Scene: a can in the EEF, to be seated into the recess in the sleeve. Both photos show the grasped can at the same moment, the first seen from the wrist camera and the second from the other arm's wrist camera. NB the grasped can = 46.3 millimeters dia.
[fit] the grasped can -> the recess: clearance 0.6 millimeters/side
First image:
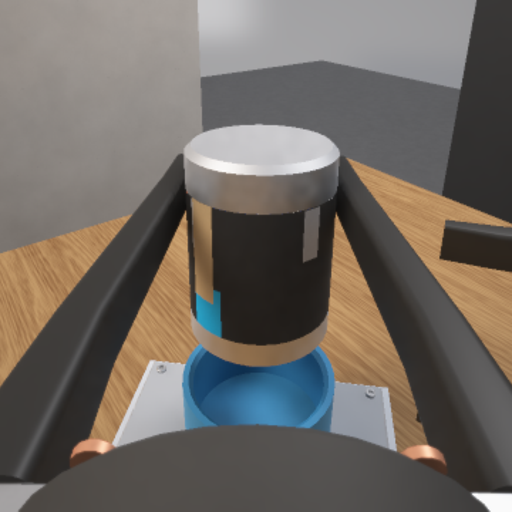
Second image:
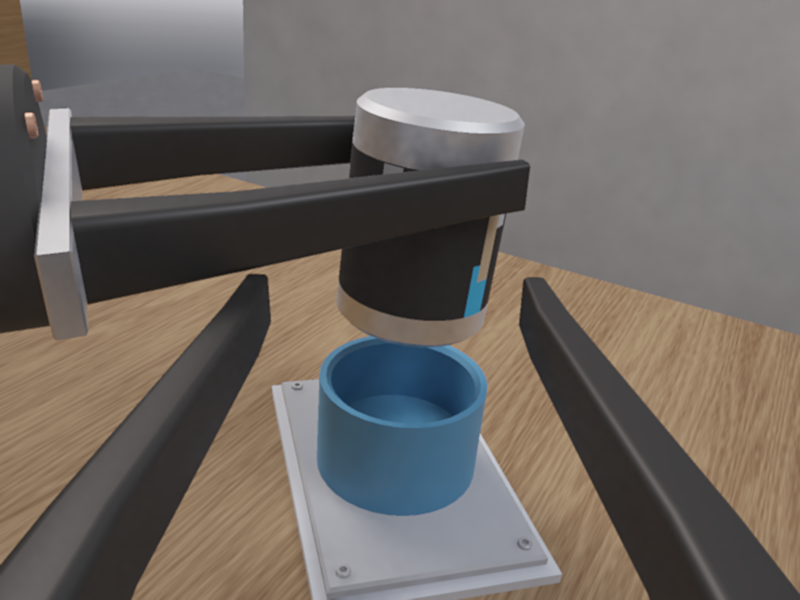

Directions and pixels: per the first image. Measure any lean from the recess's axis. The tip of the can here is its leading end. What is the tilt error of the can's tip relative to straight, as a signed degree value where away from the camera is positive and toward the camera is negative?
-3°
